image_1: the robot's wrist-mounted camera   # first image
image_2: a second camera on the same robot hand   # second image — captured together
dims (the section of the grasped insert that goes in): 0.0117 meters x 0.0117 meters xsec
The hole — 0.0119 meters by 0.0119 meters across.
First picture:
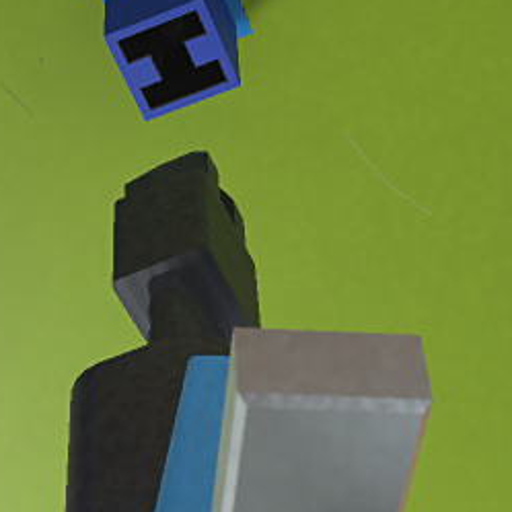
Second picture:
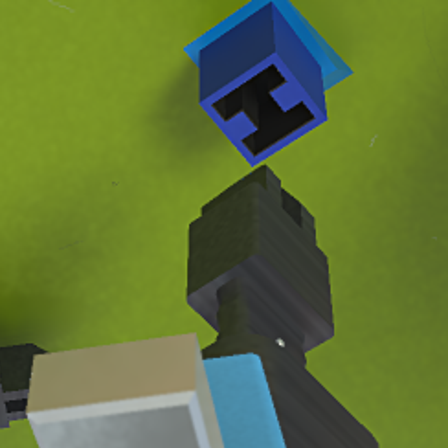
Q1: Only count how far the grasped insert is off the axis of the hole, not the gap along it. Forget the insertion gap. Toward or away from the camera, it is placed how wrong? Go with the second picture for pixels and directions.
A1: Too much toward the camera
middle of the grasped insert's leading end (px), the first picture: [183, 171]
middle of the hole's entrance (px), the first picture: [172, 61]
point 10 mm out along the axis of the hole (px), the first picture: [173, 98]
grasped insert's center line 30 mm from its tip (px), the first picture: [188, 315]
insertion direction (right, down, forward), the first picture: [0.01, -0.71, 0.70]
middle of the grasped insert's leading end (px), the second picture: [257, 185]
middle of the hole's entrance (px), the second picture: [263, 111]
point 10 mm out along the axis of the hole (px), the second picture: [265, 145]
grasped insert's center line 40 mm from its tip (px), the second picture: [262, 365]
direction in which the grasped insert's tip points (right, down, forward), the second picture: [0.02, -0.72, 0.70]
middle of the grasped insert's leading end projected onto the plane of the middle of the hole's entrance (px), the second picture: [252, 100]
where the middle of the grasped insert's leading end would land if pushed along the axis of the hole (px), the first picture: [181, 76]
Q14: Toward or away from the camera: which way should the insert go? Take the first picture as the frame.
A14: Toward the camera
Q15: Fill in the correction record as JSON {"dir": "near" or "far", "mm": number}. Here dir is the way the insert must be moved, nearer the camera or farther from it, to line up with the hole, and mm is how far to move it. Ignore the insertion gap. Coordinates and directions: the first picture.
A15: {"dir": "near", "mm": 2.5}
